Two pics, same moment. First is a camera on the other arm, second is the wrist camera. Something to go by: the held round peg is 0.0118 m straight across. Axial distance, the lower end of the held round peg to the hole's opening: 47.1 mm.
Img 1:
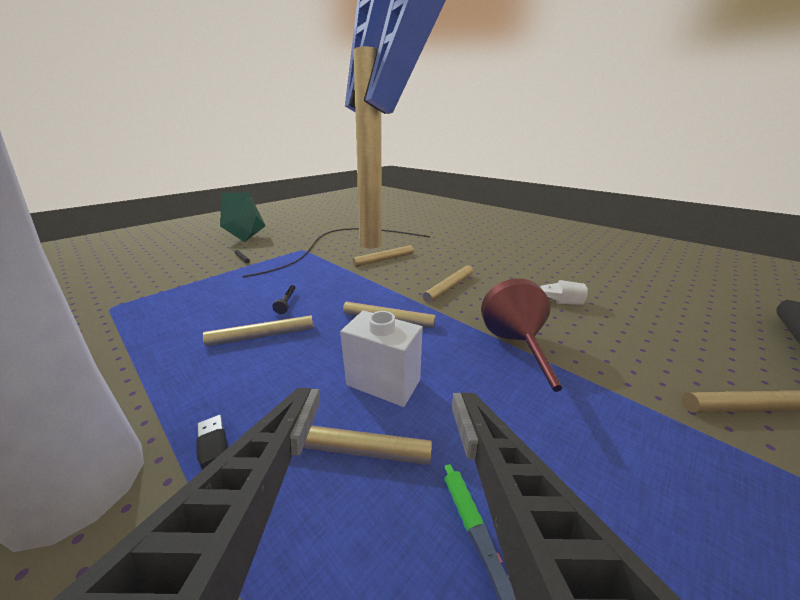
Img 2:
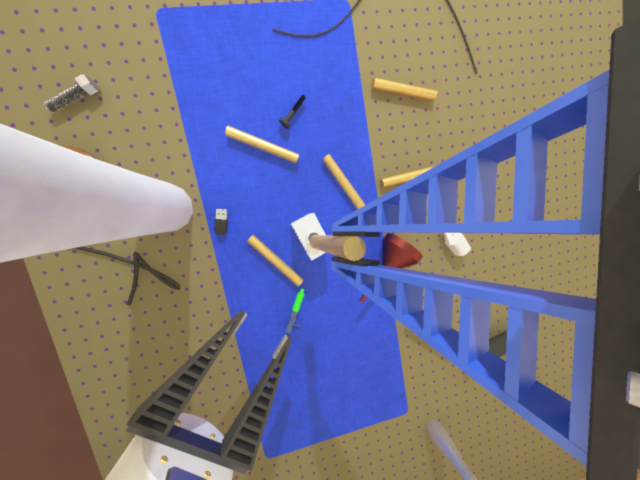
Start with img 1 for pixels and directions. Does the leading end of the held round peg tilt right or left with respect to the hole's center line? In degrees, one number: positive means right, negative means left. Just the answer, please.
-2

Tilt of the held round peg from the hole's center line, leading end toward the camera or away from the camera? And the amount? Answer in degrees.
Toward, 6°

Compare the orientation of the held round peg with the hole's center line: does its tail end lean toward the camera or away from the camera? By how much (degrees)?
Away, 6°
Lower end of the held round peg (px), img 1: (370, 245)
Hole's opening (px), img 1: (382, 317)
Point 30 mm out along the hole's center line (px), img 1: (380, 273)
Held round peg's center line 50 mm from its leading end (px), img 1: (368, 141)
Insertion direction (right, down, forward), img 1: [0.00, 0.87, 0.49]
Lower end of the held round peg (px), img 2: (316, 241)
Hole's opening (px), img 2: (314, 238)
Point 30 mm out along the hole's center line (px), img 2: (318, 241)
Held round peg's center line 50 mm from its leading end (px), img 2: (333, 244)
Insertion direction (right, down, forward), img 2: [-0.16, -0.10, 0.98]
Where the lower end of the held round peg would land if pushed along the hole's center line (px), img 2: (309, 236)
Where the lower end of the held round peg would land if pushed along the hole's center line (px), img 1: (374, 318)

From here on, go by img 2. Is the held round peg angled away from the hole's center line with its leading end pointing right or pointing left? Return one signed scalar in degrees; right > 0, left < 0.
-5

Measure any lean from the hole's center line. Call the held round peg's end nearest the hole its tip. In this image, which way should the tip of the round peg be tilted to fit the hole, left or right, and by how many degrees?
Right, 5 degrees
